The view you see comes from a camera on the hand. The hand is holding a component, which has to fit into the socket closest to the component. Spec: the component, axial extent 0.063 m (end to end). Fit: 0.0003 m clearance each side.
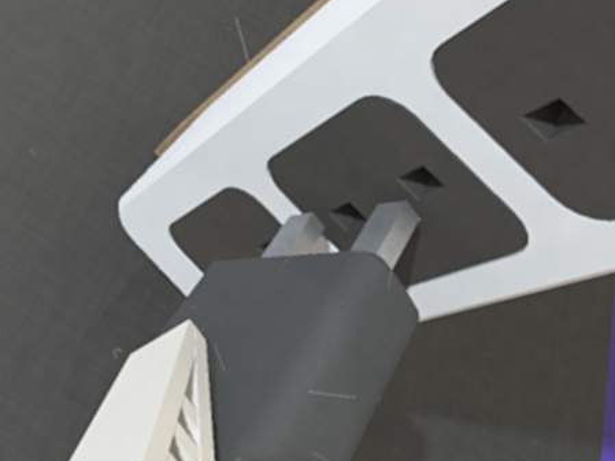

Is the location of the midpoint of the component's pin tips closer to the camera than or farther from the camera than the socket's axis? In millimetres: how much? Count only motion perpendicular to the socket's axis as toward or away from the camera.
5.1 mm farther
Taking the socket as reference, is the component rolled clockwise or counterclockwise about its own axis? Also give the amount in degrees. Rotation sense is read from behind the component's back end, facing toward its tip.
16° clockwise
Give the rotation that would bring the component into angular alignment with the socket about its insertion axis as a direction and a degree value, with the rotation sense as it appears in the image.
anticlockwise 16 deg
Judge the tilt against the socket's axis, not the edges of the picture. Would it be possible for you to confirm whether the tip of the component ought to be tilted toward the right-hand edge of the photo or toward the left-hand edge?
It ought to be tilted toward the right-hand edge.
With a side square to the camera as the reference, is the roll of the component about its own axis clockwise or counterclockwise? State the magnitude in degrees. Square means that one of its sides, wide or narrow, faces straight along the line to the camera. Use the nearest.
34° clockwise
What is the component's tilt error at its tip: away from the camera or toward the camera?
The tip is off by 2° away from the camera.
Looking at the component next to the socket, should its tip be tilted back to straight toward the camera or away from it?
Its tip should be tilted back toward the camera.
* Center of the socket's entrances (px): (382, 201)
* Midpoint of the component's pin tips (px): (351, 215)
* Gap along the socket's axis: 2.8 mm
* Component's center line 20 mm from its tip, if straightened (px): (295, 294)
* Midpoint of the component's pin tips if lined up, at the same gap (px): (375, 211)
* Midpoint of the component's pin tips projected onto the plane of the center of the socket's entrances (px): (358, 204)
